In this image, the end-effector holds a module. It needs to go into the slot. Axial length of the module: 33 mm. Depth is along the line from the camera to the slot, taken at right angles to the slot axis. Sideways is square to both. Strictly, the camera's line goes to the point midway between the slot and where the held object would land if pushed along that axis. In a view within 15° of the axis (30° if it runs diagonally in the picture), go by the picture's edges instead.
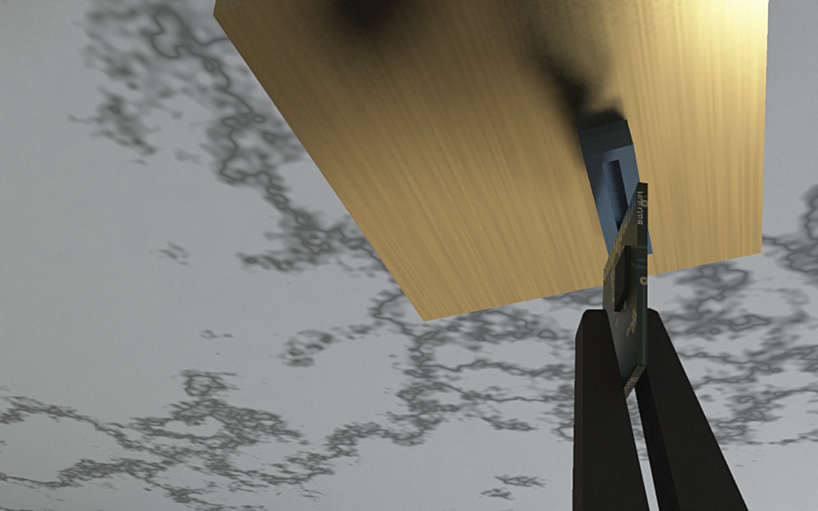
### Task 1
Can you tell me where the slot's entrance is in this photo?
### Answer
(620, 209)

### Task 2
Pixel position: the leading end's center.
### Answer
(624, 228)

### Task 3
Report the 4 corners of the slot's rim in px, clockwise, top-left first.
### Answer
(601, 163), (618, 159), (637, 249), (622, 252)

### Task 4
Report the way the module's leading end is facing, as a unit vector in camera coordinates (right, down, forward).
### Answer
[0.16, -0.84, 0.52]

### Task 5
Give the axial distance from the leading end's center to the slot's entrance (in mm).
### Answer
8 mm

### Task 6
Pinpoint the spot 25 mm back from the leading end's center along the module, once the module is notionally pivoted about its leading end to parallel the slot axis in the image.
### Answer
(652, 351)

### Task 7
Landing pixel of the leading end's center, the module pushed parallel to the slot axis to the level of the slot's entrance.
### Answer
(616, 195)

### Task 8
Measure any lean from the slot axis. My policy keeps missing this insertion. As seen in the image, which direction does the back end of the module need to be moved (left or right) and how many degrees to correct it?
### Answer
Right, 11.4 degrees

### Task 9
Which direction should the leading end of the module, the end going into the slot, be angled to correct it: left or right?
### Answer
left

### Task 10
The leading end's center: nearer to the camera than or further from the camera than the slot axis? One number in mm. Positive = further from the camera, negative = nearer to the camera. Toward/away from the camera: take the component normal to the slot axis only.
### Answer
-4

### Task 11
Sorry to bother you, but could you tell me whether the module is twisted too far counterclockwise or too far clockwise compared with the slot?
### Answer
Clockwise

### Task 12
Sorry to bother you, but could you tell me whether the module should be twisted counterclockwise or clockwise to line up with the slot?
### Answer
Counterclockwise

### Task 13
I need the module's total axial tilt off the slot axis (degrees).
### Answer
11.4 deg
